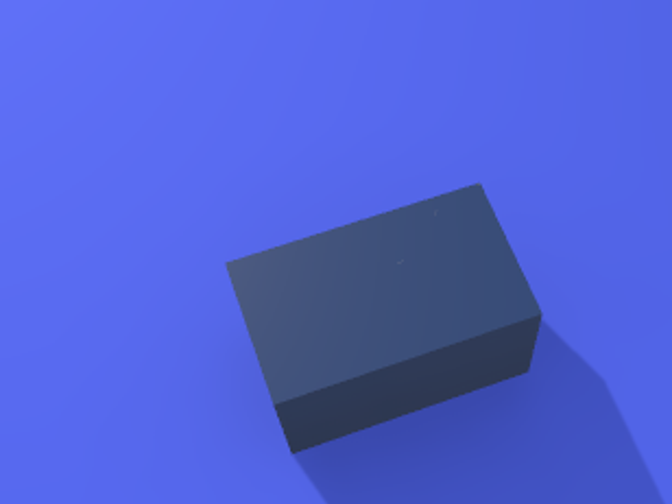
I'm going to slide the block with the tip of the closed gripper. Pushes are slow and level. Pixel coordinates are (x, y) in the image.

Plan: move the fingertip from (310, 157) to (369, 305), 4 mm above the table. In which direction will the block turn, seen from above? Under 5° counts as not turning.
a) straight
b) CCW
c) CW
a
